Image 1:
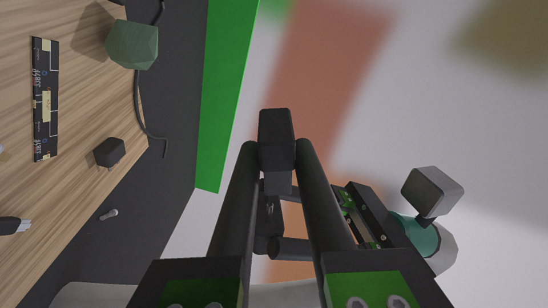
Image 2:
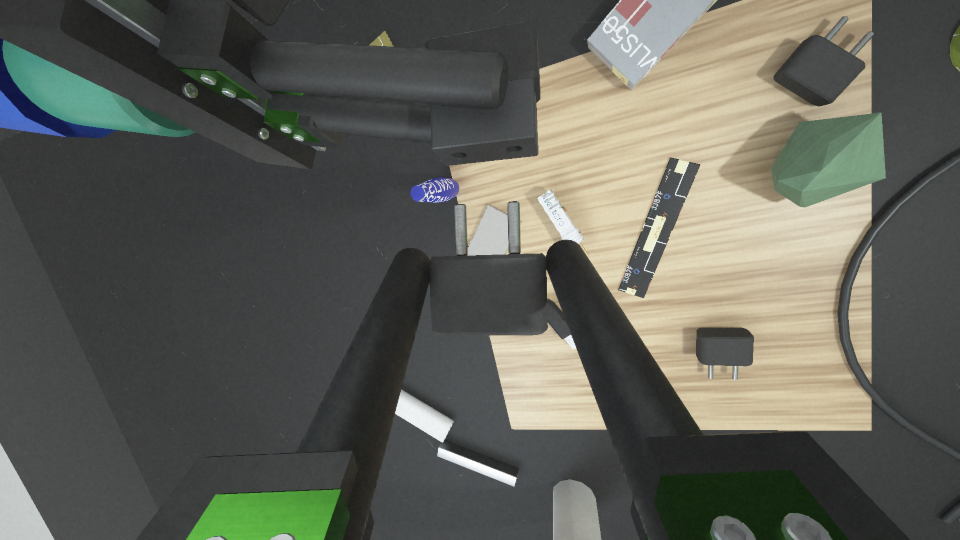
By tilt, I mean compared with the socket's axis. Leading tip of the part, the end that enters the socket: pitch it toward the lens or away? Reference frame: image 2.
Away

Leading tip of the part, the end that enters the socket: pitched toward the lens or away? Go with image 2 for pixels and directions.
Toward the lens

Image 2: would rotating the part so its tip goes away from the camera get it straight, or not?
yes

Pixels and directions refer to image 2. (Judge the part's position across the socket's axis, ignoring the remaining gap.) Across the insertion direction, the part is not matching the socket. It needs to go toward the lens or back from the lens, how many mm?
Toward the lens, 6.8 mm.

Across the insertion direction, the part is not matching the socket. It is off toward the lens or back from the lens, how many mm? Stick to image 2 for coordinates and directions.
Back from the lens, 6.8 mm.

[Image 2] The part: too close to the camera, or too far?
Too far
